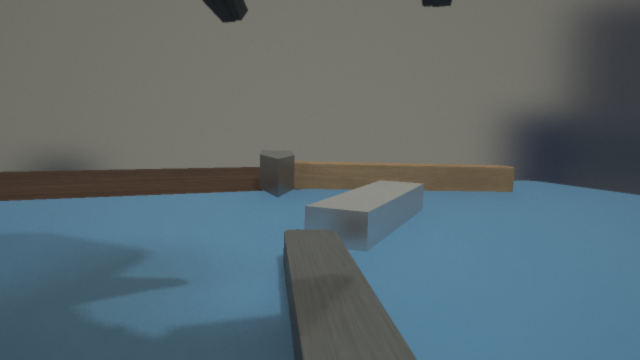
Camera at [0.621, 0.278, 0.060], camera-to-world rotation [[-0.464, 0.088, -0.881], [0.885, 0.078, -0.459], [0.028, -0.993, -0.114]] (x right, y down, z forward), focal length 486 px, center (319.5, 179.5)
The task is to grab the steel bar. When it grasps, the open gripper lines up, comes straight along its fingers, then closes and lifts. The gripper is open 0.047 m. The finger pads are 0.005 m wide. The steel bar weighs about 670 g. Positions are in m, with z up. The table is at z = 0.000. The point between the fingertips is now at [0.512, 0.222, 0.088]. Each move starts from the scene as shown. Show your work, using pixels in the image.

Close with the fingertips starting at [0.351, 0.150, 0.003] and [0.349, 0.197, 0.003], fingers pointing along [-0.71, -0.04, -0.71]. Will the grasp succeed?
Open fingertips: [337, 217] and [411, 225]
Their height above the table: 0.003 m
Way in: clear.
The fingers overlap it by 0.025 m from their tips.
Width at the pads: 0.033 m
Once gripped, the pads press on it head-on.
Weight: about 670 g
Center of mass: [374, 208]
The pads can hold that.
Answer: Yes.

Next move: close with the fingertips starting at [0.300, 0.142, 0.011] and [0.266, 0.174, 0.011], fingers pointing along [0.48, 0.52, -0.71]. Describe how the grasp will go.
Open fingertips: [357, 194] and [415, 192]
Their height above the table: 0.011 m
Way in: clear.
The fingers overlap it by 0.013 m from their tips.
They meet a corner or a slope.
That's too steep for friction to hold.
Answer: It slips out as the fingers close.

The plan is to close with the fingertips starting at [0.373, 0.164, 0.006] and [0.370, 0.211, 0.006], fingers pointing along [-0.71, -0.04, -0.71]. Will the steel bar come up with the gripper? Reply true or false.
Open fingertips: [342, 220] and [425, 230]
Their height above the table: 0.006 m
Way in: a finger hits the steel bar at [324, 200].
Answer: false

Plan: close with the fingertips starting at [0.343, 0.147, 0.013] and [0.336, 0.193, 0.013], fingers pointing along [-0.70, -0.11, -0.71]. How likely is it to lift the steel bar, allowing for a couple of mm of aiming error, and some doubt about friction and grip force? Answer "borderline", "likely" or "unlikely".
Open fingertips: [338, 199] and [412, 205]
Their height above the table: 0.013 m
Way in: clear.
The fingers overlap it by 0.011 m from their tips.
Width at the pads: 0.033 m
Once gripped, the pads press on it about 5° from head-on.
Weight: about 670 g
Center of mass: [374, 208]
The pads can hold that.
Answer: likely

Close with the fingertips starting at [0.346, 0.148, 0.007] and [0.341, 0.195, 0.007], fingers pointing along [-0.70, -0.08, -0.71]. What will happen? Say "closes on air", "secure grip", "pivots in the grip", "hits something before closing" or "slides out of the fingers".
Open fingertips: [337, 209] and [412, 216]
Their height above the table: 0.007 m
Way in: clear.
The fingers overlap it by 0.019 m from their tips.
Width at the pads: 0.033 m
Once gripped, the pads press on it head-on.
Weight: about 670 g
Center of mass: [374, 208]
The pads can hold that.
Answer: secure grip
